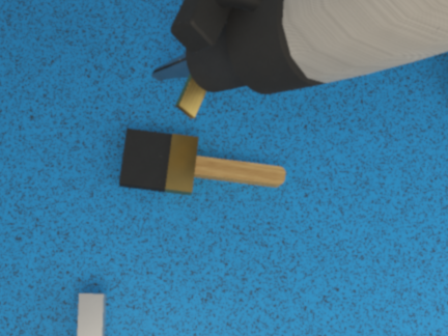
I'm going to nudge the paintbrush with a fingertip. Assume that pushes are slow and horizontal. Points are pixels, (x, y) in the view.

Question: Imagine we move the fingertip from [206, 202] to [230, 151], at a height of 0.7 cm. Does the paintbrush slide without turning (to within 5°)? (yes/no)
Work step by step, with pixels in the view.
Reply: In the view, it goes mostly up.
The center of mass is at [186, 165].
The push's line passes right of the center of mass.
Pushing up, right of the center of mass, turns it counterclockwise.
Answer: no
